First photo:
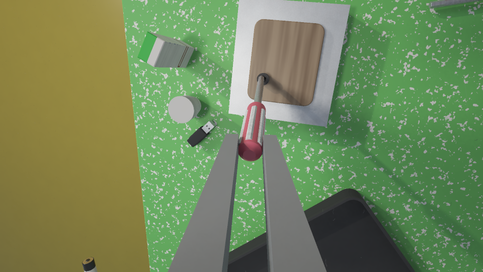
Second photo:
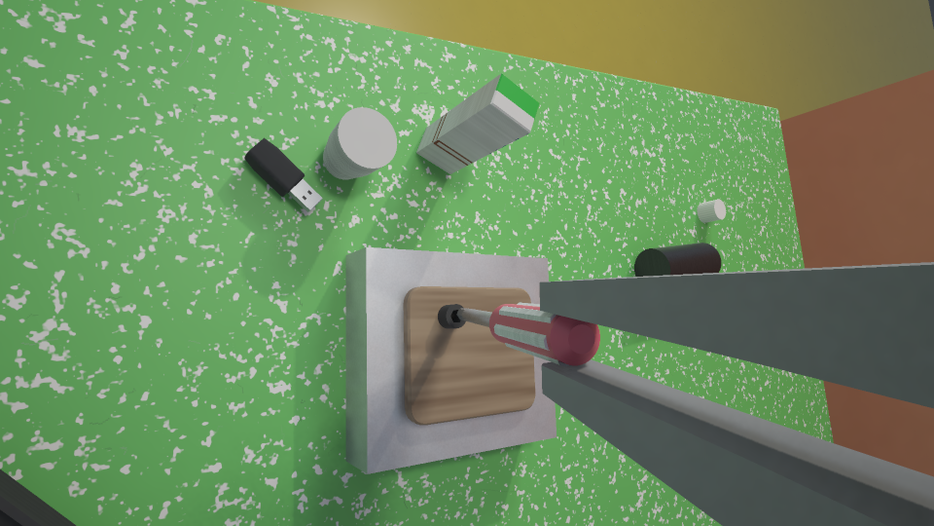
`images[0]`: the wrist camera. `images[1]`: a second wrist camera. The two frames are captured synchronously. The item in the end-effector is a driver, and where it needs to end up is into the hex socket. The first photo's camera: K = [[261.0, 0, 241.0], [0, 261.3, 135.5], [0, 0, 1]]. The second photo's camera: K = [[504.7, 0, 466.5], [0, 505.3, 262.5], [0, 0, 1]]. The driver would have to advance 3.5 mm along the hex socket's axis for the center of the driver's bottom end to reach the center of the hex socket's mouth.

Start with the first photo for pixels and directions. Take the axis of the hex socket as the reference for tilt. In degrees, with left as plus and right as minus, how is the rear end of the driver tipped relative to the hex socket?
-3°
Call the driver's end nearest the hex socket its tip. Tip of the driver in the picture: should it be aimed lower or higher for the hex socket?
lower
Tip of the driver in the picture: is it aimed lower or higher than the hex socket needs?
higher
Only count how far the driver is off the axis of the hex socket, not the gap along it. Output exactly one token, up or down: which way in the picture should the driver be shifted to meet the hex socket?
down
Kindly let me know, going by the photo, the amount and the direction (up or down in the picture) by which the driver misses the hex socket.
Up, 1 mm
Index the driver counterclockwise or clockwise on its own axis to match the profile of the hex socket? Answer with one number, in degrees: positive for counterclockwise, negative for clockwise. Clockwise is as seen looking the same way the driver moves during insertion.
-4
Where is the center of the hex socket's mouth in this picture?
(262, 79)
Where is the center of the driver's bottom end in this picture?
(261, 78)
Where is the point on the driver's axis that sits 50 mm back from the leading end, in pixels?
(257, 104)
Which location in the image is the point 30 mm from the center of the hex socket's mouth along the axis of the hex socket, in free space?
(258, 80)
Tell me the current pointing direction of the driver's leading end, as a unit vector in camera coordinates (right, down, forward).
[0.12, -0.54, 0.83]
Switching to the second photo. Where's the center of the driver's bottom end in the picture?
(462, 313)
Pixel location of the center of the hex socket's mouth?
(456, 316)
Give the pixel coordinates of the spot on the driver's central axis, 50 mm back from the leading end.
(498, 321)
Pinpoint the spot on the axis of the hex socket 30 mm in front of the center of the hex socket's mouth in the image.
(497, 313)
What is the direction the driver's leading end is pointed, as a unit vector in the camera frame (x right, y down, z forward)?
[-0.25, 0.05, 0.97]
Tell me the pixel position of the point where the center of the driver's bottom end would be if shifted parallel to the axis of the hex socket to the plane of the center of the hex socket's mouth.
(458, 314)
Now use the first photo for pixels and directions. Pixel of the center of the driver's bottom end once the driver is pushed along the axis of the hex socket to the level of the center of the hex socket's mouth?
(261, 78)
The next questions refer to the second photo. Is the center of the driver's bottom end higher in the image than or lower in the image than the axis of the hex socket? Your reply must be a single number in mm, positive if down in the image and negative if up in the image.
-1
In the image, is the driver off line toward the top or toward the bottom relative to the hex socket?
Toward the top
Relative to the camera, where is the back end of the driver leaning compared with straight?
Toward the camera
